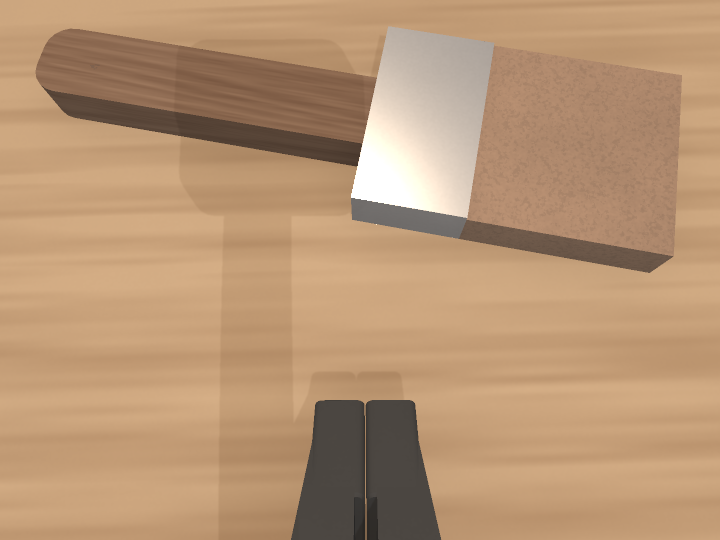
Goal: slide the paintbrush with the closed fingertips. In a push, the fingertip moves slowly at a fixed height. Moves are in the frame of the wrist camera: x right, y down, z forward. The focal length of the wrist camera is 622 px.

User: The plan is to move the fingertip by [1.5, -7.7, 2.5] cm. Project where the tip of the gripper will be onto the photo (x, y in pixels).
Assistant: [425, 85]

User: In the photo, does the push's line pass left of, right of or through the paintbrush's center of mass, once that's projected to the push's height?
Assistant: Right of it

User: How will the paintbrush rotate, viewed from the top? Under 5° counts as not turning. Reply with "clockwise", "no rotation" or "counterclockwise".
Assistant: counterclockwise
